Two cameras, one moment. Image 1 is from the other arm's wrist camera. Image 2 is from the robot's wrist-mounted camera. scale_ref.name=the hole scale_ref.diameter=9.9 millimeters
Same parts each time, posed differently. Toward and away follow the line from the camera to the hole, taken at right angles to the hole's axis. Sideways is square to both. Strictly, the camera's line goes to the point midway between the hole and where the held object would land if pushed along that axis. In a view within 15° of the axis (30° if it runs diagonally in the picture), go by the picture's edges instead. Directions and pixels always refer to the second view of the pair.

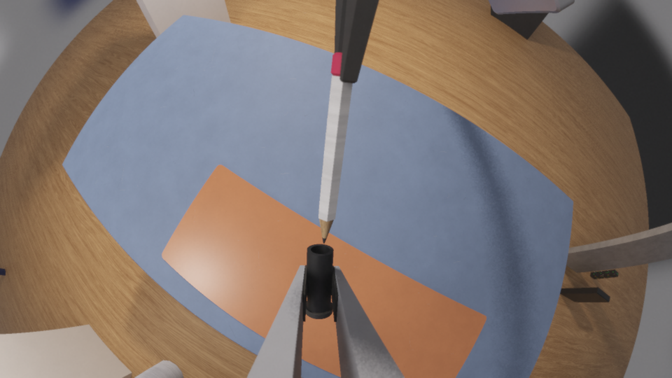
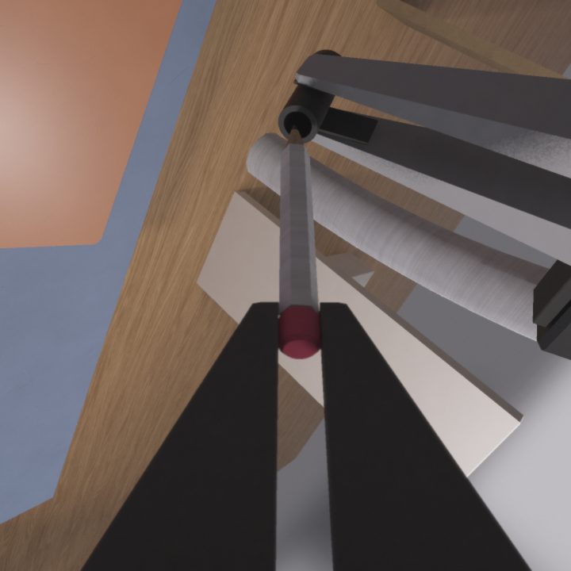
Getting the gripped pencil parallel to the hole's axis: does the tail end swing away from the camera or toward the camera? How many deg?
8° away
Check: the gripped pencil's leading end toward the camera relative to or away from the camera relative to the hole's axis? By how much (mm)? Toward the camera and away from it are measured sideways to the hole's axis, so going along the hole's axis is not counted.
2 mm toward
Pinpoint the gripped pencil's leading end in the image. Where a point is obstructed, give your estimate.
[294, 126]
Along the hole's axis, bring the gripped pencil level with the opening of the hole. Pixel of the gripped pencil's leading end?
[297, 120]
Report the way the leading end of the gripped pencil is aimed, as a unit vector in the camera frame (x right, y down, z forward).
[0.00, -0.75, 0.66]

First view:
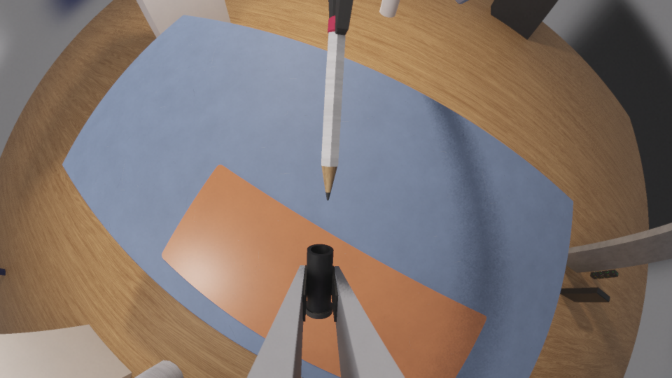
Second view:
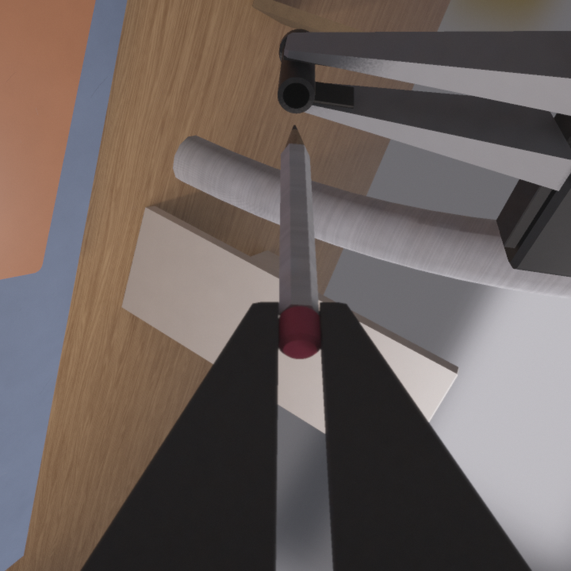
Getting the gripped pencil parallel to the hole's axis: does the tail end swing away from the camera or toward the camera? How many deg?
0°
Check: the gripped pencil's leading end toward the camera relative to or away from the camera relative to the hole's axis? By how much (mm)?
3 mm toward
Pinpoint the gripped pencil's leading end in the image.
[294, 126]
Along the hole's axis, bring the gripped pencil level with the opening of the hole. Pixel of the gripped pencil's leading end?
[296, 88]
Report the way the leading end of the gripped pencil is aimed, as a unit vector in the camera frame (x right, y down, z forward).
[0.00, -0.75, 0.66]

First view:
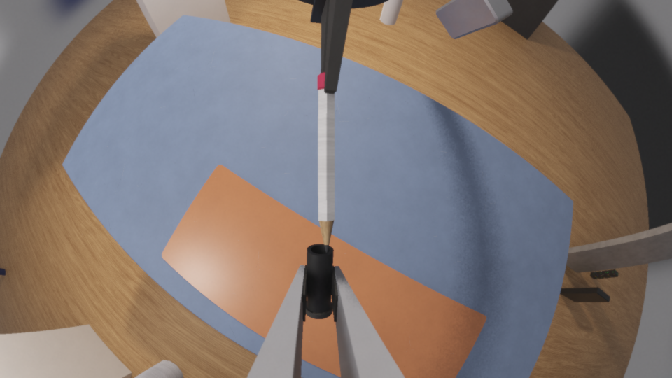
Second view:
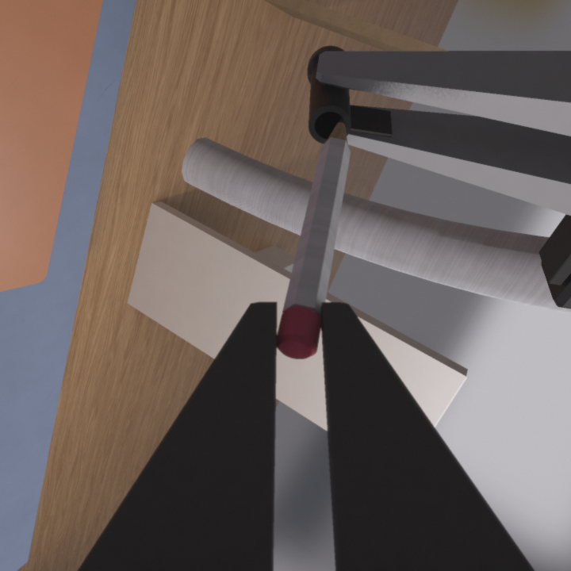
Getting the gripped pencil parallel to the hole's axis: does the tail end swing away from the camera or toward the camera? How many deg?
1° toward
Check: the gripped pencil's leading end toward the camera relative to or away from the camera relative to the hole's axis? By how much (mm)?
2 mm toward
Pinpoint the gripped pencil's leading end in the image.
[342, 118]
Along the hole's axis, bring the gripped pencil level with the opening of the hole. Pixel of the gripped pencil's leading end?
[342, 118]
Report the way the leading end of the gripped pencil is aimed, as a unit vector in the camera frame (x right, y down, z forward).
[0.19, -0.76, 0.62]

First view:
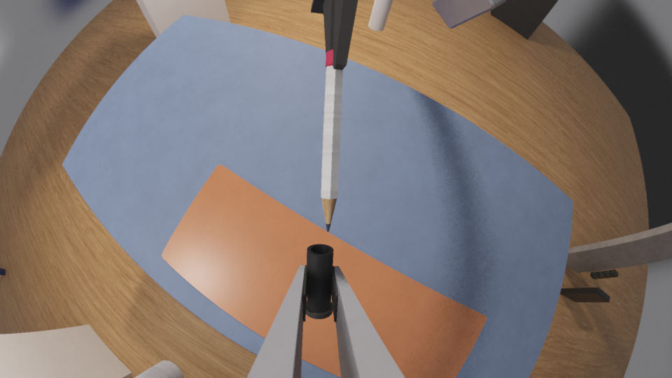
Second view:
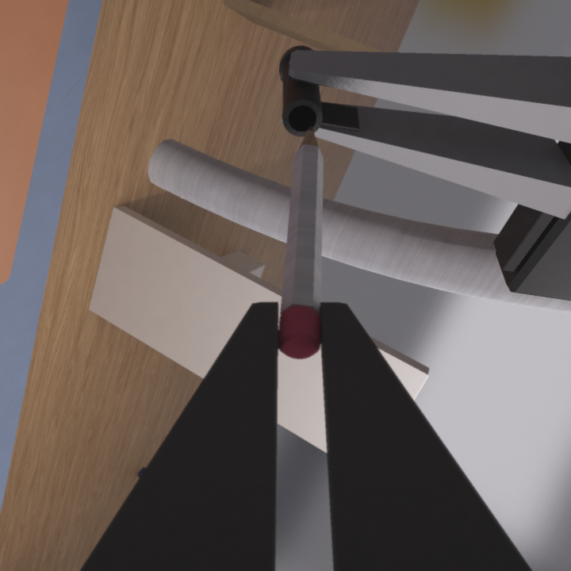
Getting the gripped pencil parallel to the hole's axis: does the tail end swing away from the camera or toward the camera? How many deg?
1° away
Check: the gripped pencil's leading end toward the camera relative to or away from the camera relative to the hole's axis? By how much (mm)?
3 mm toward
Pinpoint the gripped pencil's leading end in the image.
[310, 127]
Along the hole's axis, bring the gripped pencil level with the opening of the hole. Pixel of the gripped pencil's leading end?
[309, 110]
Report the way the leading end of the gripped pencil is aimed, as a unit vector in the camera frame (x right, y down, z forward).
[0.07, -0.74, 0.67]

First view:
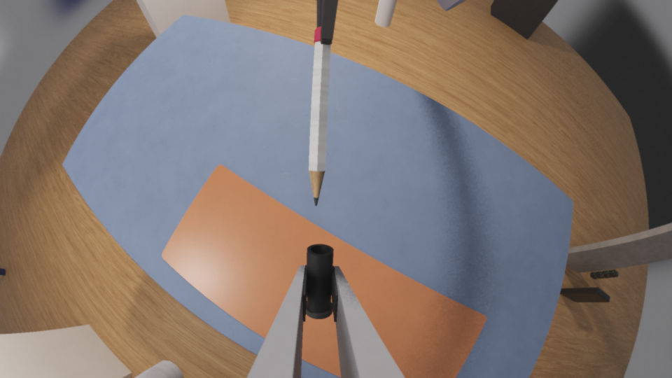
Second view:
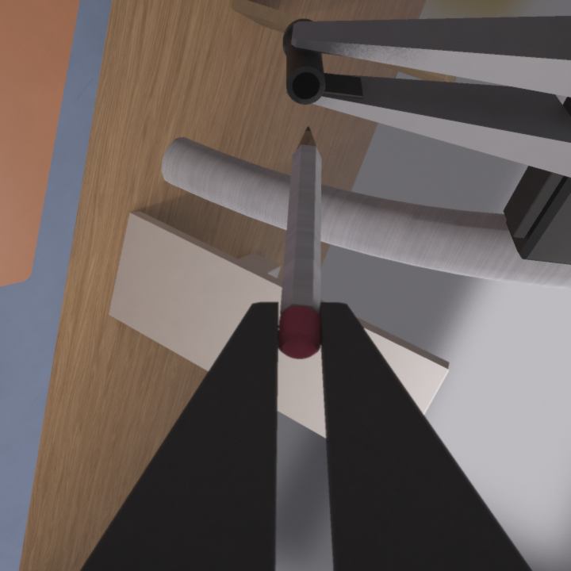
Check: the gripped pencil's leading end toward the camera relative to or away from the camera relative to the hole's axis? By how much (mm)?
3 mm away
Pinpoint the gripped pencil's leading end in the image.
[308, 127]
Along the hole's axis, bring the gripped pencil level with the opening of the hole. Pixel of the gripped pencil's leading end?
[306, 93]
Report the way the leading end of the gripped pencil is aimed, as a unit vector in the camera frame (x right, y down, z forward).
[0.06, -0.74, 0.67]
